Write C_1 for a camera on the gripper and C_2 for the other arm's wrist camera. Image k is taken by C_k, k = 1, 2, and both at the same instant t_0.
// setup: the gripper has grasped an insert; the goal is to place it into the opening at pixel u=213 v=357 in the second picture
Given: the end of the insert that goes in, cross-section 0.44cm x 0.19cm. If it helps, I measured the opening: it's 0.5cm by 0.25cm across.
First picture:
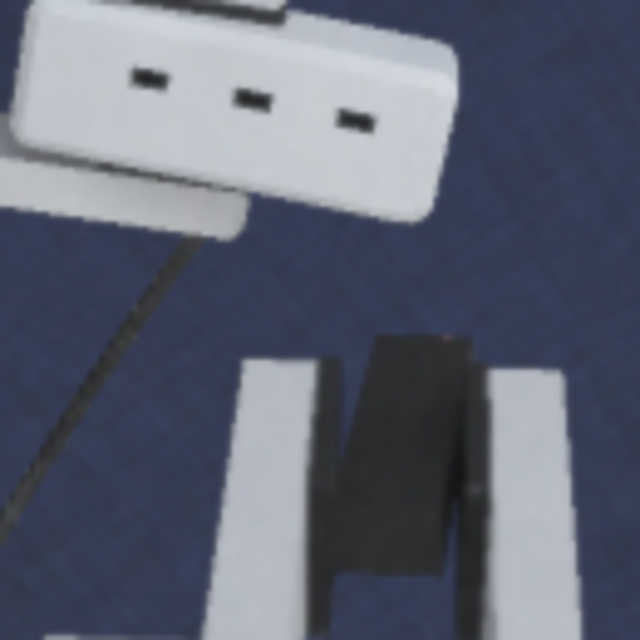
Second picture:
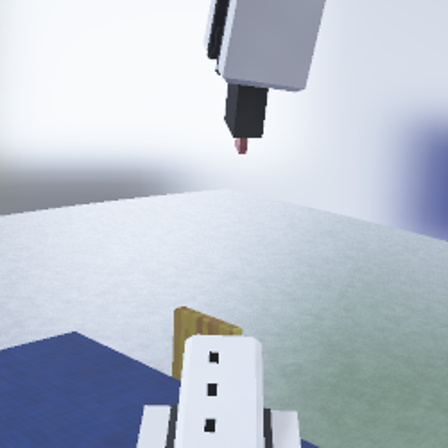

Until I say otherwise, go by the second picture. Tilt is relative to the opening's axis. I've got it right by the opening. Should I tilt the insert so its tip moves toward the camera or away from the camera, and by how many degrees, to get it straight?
Tip toward the camera, 4°
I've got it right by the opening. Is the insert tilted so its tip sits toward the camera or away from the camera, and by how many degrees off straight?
Tip away from the camera, 4°
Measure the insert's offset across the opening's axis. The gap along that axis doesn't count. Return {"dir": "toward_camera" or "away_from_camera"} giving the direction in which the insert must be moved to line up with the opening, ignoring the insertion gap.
{"dir": "toward_camera"}
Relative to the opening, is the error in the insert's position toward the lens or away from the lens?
Away from the lens
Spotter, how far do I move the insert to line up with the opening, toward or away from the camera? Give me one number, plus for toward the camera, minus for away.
+11.4 mm
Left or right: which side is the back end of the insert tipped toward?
Right
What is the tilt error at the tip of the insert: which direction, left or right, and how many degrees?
Left, 3°
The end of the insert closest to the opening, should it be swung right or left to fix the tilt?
It should be swung right.
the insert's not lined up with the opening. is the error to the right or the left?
to the right
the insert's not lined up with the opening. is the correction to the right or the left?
to the left
